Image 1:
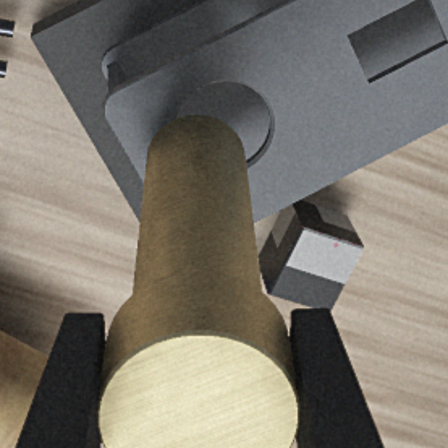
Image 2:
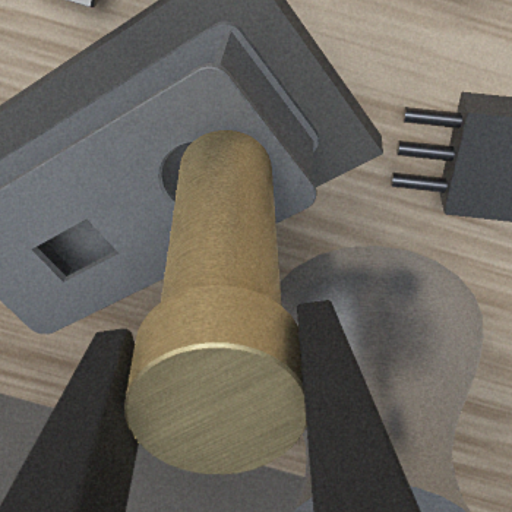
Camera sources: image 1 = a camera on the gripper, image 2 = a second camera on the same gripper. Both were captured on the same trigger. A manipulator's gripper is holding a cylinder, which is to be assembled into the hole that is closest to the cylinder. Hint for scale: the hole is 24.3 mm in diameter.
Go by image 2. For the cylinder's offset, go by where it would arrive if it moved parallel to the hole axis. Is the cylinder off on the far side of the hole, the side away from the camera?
No
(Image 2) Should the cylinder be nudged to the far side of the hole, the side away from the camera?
Yes
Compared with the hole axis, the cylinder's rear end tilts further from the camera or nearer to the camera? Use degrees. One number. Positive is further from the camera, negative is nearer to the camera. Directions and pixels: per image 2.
-4
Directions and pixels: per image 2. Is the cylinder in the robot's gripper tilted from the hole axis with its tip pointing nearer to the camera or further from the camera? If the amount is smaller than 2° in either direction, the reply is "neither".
Further
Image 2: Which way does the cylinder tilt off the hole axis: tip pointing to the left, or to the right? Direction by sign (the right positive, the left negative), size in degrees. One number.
-6
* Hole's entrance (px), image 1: (223, 128)
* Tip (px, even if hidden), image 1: (196, 156)
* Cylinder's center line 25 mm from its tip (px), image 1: (196, 216)
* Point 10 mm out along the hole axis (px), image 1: (230, 148)
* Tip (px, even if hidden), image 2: (226, 166)
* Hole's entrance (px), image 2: (205, 181)
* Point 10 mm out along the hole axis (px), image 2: (199, 203)
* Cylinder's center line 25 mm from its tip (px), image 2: (224, 224)
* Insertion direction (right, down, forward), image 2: [0.11, -0.47, 0.88]
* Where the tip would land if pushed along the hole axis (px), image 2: (227, 161)
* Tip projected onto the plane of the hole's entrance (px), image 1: (194, 151)
